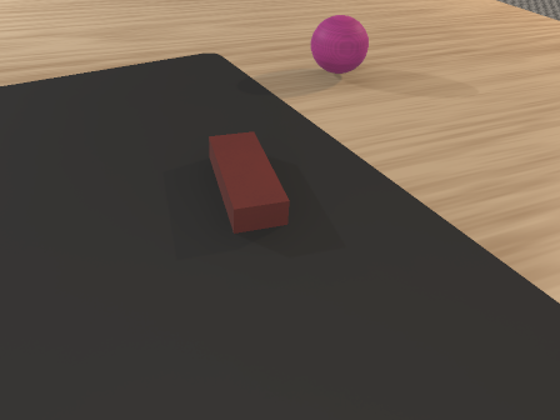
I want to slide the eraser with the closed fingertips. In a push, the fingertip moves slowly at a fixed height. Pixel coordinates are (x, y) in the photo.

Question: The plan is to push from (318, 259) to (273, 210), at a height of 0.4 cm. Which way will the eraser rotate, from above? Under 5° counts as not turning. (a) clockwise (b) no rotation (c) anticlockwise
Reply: b
